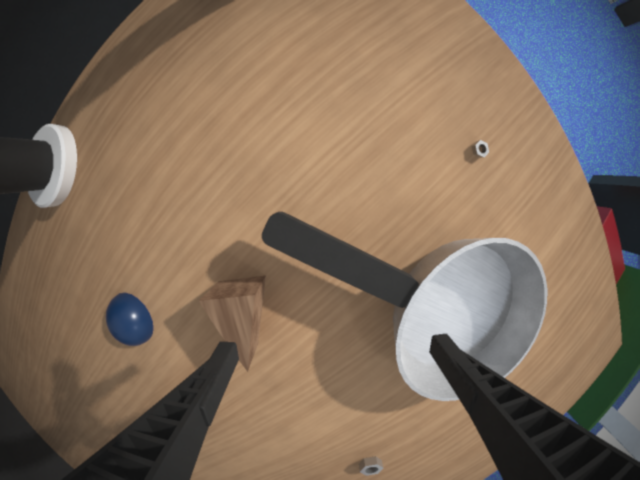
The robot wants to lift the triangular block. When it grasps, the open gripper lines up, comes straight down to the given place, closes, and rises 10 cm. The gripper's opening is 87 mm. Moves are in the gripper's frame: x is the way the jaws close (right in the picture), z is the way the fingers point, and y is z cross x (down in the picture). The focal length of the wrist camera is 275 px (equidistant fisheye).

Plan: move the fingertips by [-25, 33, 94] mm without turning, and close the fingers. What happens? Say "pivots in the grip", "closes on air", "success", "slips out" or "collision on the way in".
collision on the way in

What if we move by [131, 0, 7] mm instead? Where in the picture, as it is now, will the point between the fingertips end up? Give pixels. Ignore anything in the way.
[550, 314]

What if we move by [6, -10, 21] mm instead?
[345, 311]

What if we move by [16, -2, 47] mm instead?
[357, 303]

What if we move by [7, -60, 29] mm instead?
[345, 206]
